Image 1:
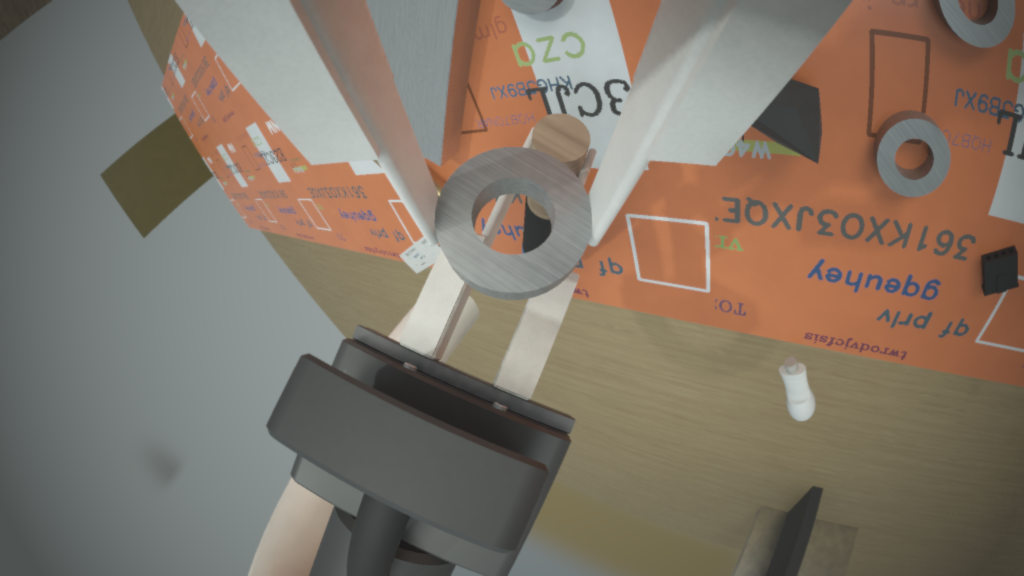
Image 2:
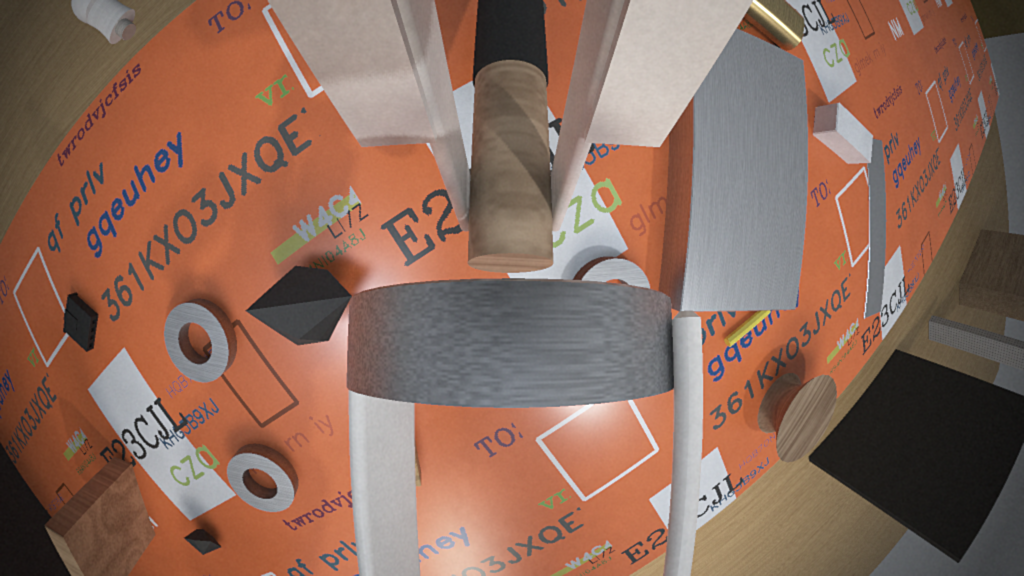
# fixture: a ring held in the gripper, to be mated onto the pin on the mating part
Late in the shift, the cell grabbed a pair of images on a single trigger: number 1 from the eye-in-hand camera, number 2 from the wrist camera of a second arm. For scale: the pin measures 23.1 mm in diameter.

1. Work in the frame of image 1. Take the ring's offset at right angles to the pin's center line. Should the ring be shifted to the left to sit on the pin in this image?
No

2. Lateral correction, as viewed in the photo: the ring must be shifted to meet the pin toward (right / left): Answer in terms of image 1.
Right

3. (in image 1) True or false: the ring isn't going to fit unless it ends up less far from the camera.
False

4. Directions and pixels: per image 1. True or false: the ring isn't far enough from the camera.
True
